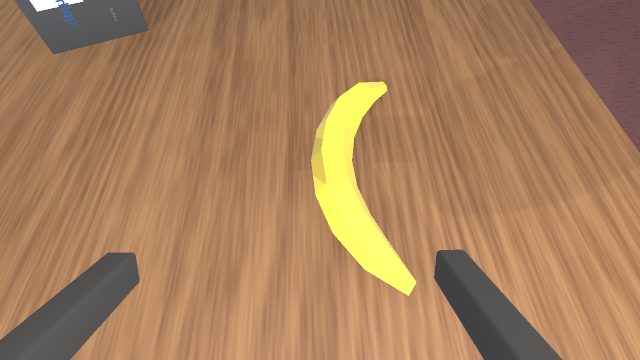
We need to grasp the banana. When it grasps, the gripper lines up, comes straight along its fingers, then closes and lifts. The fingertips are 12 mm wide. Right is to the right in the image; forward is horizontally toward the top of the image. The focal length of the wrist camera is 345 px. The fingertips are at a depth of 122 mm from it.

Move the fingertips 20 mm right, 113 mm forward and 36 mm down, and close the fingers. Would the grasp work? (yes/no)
no
